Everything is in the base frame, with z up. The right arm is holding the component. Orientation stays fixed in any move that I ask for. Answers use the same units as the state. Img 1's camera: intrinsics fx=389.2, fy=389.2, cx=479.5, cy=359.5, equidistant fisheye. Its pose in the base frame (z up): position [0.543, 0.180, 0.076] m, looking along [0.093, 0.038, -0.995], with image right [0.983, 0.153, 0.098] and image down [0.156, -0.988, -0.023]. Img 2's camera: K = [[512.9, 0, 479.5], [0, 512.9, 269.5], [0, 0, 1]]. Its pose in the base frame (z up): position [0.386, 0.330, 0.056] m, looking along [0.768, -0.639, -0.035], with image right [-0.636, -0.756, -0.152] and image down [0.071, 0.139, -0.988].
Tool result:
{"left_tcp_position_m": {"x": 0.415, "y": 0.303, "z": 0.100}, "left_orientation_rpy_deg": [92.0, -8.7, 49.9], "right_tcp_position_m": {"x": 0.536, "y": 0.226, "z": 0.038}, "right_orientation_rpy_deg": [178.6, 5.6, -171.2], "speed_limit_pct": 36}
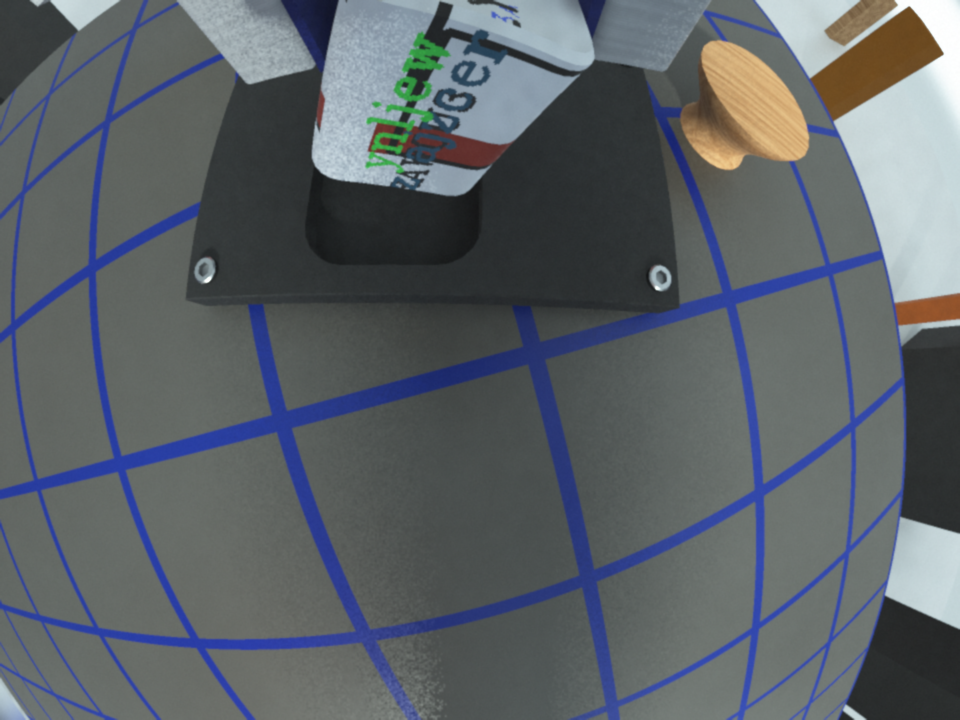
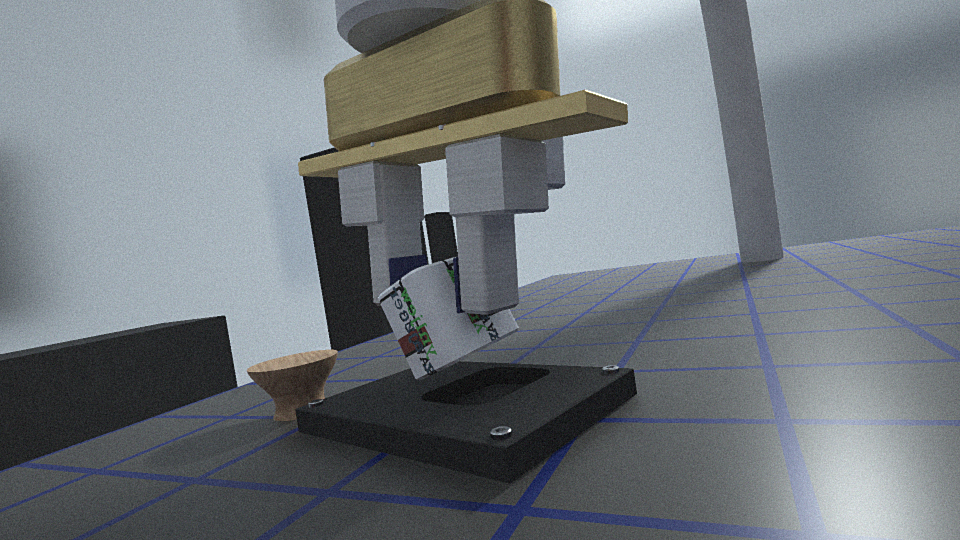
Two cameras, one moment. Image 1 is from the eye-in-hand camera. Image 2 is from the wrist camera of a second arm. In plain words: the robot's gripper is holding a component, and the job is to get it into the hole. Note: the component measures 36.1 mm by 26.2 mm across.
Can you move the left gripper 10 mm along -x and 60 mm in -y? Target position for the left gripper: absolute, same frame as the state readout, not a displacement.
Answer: {"x": 0.405, "y": 0.243, "z": 0.100}
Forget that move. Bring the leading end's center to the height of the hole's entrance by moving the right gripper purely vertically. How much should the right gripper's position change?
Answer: {"x": 0.000, "y": 0.000, "z": -0.012}
